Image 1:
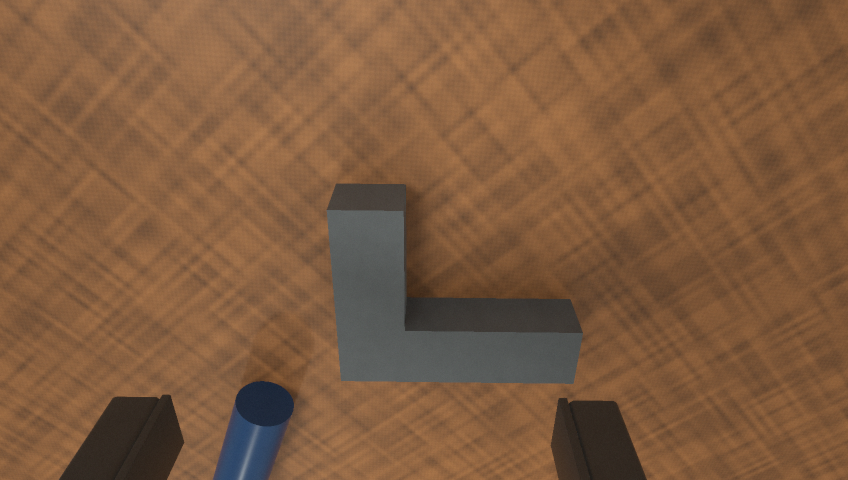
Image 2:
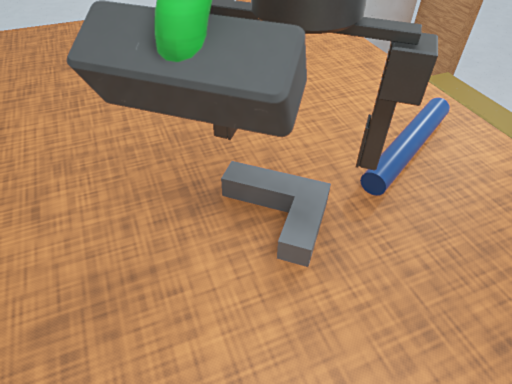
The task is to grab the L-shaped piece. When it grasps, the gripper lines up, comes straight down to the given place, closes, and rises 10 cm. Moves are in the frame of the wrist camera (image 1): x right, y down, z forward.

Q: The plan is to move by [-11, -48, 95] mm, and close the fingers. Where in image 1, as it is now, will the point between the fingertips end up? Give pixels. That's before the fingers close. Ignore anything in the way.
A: [362, 218]

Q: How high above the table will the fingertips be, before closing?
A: 18 mm

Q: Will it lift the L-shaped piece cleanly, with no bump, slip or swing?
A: Yes

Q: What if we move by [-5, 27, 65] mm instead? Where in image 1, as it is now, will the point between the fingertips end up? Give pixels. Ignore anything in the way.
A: [370, 438]

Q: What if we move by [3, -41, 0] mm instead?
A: [378, 236]

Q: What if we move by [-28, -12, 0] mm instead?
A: [240, 366]

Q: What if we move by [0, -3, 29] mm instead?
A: [376, 373]

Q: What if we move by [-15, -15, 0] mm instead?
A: [297, 353]

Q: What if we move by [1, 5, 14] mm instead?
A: [375, 422]
